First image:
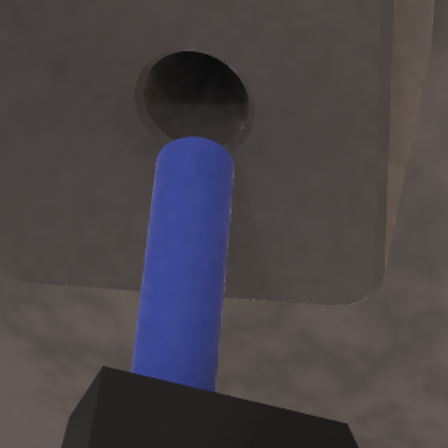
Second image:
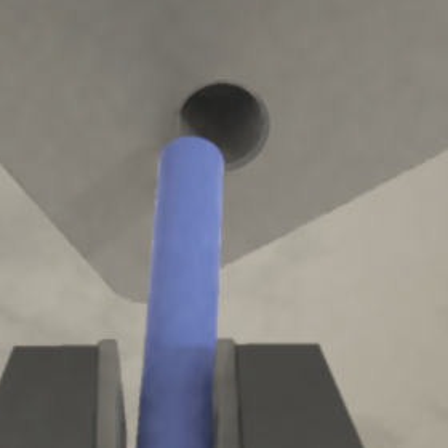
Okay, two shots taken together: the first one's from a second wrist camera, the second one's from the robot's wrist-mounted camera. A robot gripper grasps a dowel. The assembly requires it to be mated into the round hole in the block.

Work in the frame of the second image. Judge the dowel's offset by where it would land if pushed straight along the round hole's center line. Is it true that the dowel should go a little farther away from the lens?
No
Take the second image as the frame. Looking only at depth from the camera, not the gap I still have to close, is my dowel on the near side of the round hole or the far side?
It's on the far side.
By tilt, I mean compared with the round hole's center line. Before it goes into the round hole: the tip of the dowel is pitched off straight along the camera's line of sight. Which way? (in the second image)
Toward the lens
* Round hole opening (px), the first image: (194, 106)
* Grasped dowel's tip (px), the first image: (195, 166)
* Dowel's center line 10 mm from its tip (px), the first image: (185, 259)
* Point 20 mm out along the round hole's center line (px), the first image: (133, 269)
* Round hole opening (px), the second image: (220, 128)
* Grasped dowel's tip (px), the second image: (190, 162)
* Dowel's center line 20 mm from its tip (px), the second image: (182, 310)
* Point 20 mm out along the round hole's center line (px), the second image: (230, 240)
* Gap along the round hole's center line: 2.7 mm
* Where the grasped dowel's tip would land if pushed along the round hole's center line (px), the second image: (190, 148)
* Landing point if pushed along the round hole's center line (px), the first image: (202, 146)
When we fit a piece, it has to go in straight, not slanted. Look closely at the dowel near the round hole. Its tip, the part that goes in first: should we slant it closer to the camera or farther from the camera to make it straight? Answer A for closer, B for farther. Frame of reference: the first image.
B
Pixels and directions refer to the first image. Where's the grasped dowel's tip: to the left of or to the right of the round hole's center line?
Right
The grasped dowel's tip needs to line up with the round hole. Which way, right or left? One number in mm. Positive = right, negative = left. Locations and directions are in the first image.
-1.9
